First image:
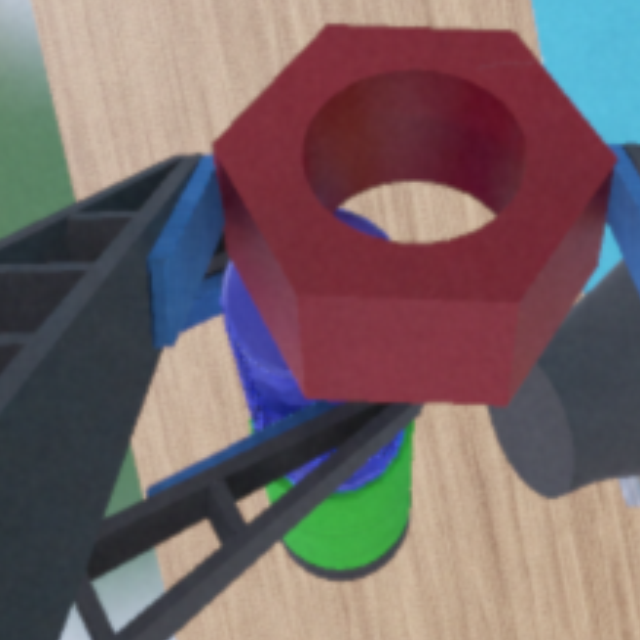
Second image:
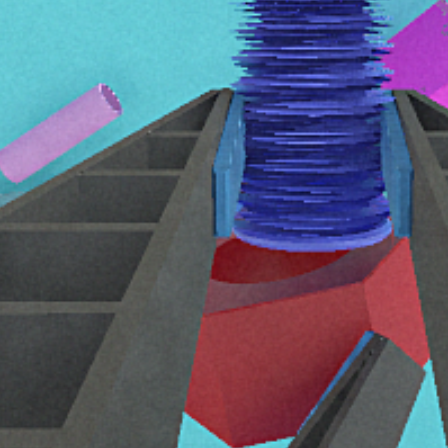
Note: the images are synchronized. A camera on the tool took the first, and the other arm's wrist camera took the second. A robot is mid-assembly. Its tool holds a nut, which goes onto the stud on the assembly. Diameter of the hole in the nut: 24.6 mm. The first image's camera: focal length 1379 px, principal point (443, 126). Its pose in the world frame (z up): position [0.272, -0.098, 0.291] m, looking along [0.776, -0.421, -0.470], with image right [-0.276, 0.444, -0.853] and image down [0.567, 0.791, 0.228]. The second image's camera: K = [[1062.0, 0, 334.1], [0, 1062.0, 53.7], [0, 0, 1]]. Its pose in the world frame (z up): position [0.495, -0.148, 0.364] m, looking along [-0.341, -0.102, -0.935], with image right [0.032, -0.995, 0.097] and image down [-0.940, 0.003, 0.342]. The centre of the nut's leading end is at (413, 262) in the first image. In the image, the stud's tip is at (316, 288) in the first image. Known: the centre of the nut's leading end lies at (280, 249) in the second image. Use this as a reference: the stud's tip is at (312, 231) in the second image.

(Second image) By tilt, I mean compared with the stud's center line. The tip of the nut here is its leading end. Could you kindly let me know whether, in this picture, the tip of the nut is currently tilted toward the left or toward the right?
The tip is tilted toward the left.
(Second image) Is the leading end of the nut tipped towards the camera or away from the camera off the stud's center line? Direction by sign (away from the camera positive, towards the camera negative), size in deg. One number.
-6
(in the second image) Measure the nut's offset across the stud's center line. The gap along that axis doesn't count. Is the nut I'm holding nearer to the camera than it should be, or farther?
It's farther than it should be.
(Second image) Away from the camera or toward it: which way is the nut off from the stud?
away
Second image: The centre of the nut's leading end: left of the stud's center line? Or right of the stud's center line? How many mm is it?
Left, 5 mm
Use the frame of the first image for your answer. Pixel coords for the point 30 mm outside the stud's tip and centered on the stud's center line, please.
(302, 177)
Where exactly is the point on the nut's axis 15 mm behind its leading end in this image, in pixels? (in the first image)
(414, 182)
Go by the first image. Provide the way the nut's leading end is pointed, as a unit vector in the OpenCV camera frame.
[-0.03, 0.66, 0.75]
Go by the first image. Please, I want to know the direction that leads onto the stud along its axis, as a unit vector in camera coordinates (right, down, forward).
[-0.03, 0.48, 0.87]
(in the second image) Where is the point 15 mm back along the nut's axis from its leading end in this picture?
(298, 338)
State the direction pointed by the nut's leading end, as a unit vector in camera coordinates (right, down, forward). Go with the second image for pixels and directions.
[-0.18, -0.97, -0.18]
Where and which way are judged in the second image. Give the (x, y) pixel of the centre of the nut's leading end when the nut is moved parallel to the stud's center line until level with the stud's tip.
(280, 215)
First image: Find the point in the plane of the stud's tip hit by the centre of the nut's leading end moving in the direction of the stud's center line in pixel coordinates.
(412, 279)
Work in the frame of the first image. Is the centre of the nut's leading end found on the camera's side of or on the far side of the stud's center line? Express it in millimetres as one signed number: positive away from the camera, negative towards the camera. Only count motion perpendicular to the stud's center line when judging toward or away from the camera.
+1
